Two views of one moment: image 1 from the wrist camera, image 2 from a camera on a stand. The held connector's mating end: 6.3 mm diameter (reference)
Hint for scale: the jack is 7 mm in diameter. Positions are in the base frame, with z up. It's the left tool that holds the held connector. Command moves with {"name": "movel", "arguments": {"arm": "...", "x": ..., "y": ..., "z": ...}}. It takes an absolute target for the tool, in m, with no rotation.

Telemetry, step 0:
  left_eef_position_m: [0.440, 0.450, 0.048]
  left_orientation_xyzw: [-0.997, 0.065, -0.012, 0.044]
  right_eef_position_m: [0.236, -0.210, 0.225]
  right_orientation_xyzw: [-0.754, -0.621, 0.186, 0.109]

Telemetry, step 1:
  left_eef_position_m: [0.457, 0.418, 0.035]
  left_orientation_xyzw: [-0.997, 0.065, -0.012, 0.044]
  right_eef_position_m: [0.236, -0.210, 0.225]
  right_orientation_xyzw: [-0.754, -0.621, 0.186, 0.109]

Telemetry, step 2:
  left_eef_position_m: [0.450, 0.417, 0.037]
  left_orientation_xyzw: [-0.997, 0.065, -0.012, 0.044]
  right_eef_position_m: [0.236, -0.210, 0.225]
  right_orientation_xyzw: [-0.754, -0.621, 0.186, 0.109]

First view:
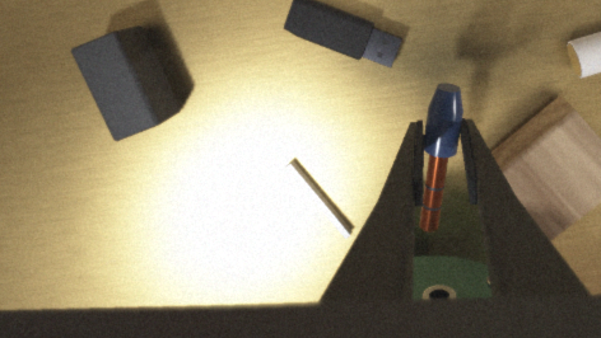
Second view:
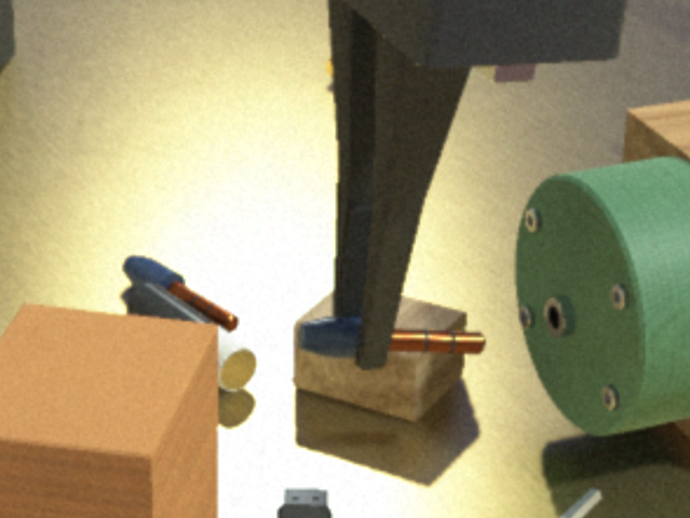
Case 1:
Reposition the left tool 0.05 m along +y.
{"name": "movel", "arguments": {"arm": "left", "x": 0.450, "y": 0.467, "z": 0.037}}
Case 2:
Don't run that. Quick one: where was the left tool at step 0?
[0.440, 0.450, 0.048]
